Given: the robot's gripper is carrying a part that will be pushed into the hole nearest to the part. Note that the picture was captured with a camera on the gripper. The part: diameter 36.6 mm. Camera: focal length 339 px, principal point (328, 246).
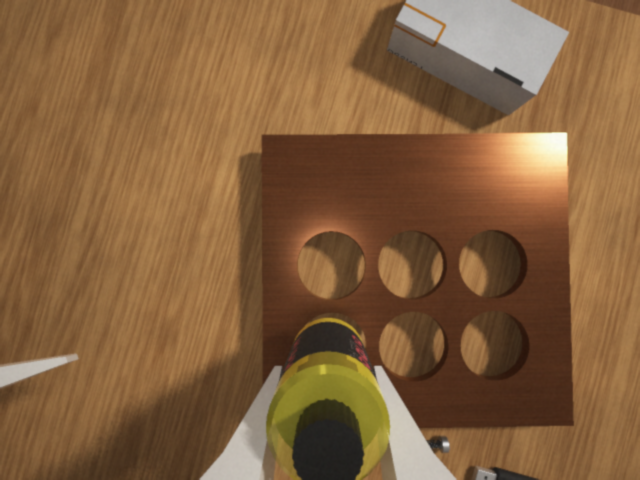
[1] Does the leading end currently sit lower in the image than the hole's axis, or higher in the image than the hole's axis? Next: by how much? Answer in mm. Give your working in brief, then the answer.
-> Leading end at (328, 353), hole at (332, 347)
Gap along the axis ≈ 24.2 mm
Pushed straight in, it lands at (327, 341)
Its miss has a component of 6.7 px toward the top of the picture
Scale that way ≈ 1.74 px/mm
Offset = 6.7 / 1.74 = 3.9 mm
So: 3.9 mm higher
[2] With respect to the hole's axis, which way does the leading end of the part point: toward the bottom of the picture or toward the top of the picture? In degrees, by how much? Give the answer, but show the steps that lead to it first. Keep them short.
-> Leading end at (328, 353)
50 mm back along its center line: (328, 394)
If it were straight, that would be at (329, 393)
The difference has a component of 0.8 px toward the bottom of the picture
At about 2.81 px/mm, that's 0.8 / 2.81 = 0.3 mm
Its back end leans asin(0.3 / 50) = 0° that way
So: 0 degrees
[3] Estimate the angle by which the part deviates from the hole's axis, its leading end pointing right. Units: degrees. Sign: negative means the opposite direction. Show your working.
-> Leading end at (328, 353)
50 mm back along its center line: (328, 394)
If it were straight, that would be at (329, 393)
The difference has a component of 1.7 px left
At about 2.78 px/mm, that's 1.7 / 2.78 = 0.6 mm
Its back end leans asin(0.6 / 50) = 1° that way, so its leading end points right
So: 1
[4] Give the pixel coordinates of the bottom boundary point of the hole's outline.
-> (332, 382)
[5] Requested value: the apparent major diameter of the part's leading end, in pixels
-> 64
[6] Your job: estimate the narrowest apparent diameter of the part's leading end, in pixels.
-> 63
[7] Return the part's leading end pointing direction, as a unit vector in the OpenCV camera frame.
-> [0.00, 0.02, 1.00]
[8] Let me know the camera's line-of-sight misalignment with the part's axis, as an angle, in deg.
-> 17
